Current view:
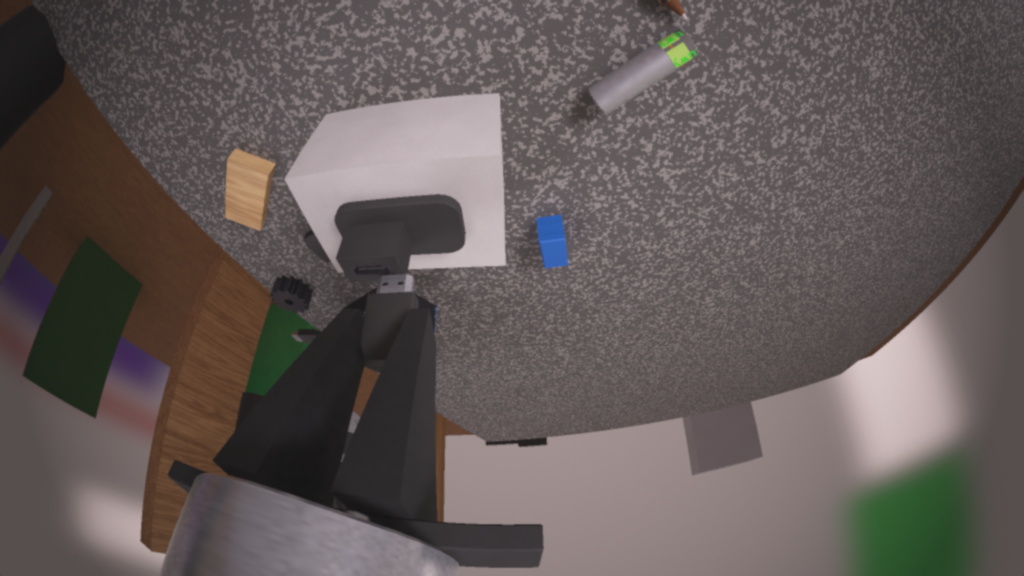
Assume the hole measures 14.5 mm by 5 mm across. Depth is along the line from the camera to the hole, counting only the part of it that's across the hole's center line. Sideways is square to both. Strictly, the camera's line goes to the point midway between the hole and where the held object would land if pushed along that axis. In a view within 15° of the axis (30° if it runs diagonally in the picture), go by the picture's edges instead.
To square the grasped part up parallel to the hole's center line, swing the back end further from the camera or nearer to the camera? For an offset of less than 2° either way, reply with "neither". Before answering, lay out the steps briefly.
If it were straight, the grasped part would be seen about 55° from end-on
It's seen about 56° from end-on
Its back end leans 56 - 55 = 1° further from the camera, so its tip points nearer to the camera
Answer: neither

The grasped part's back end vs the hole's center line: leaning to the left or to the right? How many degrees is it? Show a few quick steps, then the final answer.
Tip at (395, 277)
30 mm back along its center line: (387, 349)
If it were straight, that would be at (384, 348)
The difference has a component of 3.1 px to the right
At about 2.85 px/mm, that's 3.1 / 2.85 = 1.1 mm
Its back end leans asin(1.1 / 30) = 2° that way, so its tip points to the left
Answer: right, 2°

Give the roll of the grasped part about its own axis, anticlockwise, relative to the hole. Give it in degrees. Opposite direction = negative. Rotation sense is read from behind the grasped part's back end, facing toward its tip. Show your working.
Across its tip, its midline runs from (379, 278) to (413, 276)
Matched to the hole, that would run from (379, 278) to (413, 276)
So it's rolled about 0°
Answer: 0
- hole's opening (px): (371, 269)
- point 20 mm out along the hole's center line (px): (360, 315)
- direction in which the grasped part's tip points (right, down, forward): [-0.05, -0.84, 0.54]

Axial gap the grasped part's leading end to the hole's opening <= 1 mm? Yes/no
yes
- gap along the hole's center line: 0.4 mm
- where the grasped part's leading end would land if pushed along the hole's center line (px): (396, 276)
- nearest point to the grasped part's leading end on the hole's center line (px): (370, 270)
